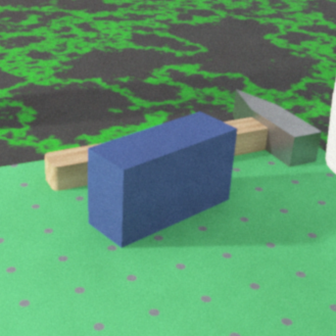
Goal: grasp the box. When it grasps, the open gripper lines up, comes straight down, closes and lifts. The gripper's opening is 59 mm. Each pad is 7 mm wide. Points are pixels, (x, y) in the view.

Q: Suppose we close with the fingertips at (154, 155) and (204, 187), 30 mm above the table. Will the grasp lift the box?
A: Yes
